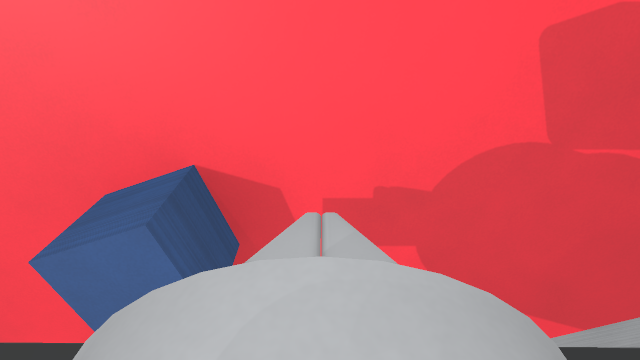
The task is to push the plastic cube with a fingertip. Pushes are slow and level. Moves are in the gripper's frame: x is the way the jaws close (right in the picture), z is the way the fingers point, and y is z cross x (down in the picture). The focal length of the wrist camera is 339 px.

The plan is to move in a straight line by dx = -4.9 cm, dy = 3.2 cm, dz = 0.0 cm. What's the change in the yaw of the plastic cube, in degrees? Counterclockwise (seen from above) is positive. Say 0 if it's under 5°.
-46

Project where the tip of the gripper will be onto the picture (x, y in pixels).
(164, 304)

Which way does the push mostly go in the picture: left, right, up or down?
left

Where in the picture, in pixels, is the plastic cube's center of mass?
(153, 251)

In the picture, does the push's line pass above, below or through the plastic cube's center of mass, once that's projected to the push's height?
Below it

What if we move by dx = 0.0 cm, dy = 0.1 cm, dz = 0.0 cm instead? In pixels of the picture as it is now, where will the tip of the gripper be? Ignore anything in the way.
(319, 223)
